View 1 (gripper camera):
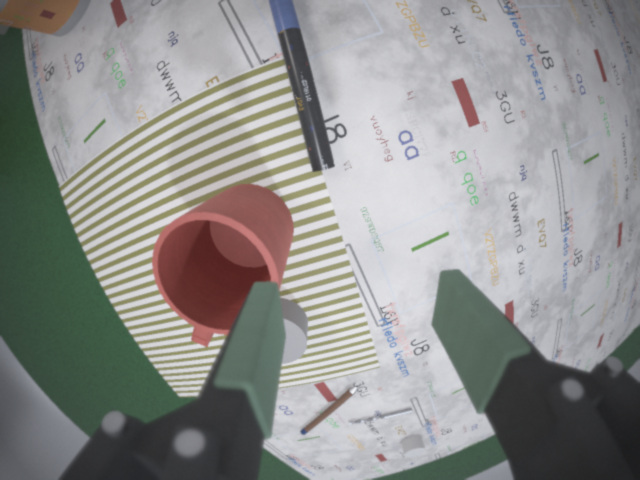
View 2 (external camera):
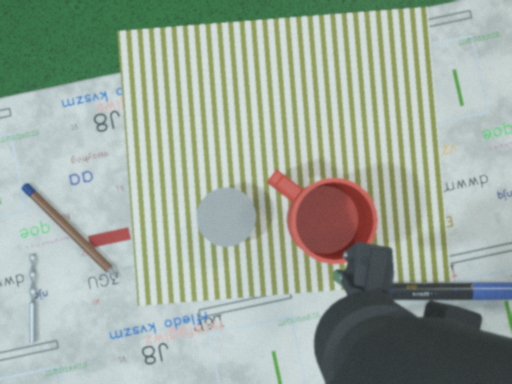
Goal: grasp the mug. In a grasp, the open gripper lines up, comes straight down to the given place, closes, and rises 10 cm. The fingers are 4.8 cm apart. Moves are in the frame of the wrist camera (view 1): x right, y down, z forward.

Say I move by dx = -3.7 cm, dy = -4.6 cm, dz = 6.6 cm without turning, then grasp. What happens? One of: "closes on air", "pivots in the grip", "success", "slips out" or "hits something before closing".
hits something before closing

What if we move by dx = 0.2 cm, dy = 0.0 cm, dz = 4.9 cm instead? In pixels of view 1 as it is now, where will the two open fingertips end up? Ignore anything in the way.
[299, 285] and [398, 278]

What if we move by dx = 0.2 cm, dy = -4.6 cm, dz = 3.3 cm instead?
[297, 181] and [407, 177]

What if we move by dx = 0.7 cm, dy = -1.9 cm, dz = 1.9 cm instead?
[308, 246] and [433, 239]

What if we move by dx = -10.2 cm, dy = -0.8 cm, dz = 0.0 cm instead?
[60, 270] and [132, 270]

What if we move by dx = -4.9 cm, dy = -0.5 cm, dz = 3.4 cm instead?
[188, 275] and [290, 272]

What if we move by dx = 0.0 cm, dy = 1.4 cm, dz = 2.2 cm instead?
[291, 329] and [410, 320]

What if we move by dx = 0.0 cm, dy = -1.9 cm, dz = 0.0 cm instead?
[281, 250] and [436, 240]

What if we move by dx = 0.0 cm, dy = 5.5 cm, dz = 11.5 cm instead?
[304, 341] and [368, 337]
